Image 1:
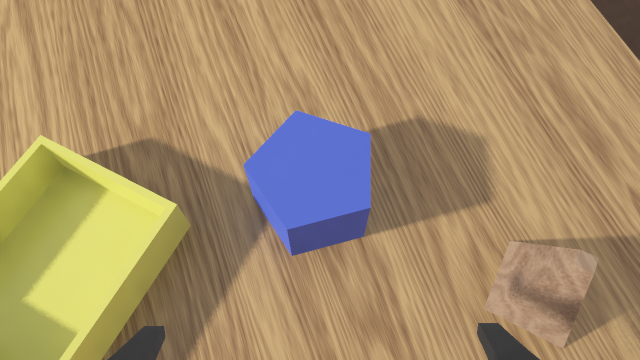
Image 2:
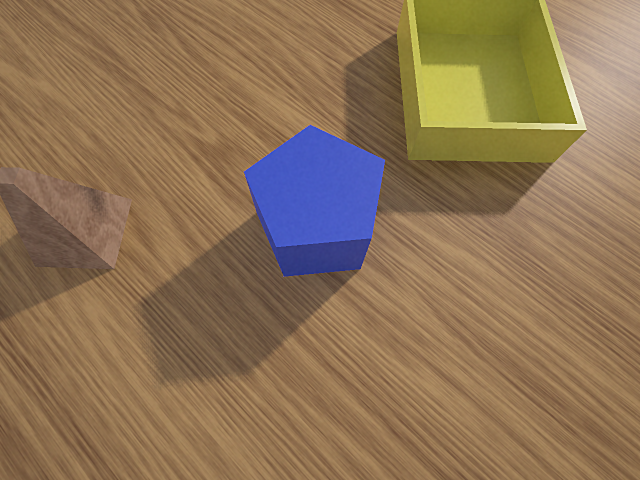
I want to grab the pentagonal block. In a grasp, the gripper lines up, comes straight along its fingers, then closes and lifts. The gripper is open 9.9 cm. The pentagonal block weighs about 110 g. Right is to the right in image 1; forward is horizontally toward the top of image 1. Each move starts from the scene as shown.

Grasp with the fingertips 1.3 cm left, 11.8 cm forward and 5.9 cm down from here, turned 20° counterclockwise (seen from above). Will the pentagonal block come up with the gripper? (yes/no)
no

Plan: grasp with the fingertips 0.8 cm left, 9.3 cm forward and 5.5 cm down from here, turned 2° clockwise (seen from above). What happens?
It slips out as the fingers close.

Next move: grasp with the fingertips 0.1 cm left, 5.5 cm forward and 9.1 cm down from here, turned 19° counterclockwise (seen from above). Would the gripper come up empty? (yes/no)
yes

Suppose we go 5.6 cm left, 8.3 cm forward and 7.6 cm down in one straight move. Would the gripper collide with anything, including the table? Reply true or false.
true

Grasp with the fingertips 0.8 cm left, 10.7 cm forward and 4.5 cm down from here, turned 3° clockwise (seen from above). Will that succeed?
No

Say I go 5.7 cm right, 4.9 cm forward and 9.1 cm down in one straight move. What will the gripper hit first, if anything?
The wooden pyramid

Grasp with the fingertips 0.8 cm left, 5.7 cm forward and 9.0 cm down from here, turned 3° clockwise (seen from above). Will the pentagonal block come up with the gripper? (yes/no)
no

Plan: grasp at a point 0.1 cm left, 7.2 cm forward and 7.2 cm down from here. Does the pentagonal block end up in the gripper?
Yes.

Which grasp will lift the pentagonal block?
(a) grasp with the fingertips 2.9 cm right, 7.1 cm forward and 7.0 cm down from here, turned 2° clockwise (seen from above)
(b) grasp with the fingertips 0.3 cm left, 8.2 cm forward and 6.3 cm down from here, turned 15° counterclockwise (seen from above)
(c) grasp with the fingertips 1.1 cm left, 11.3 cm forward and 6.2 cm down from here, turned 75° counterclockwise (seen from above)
(b)

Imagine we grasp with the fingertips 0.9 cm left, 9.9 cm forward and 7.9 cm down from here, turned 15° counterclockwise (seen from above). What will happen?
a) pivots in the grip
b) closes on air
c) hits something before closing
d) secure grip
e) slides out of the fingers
d

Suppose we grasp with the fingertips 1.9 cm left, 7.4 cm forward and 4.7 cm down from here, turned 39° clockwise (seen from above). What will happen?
The fingers miss it, and close on air.

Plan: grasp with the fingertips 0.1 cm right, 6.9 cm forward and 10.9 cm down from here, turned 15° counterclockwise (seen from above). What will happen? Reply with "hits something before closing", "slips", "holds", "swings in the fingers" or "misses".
hits something before closing
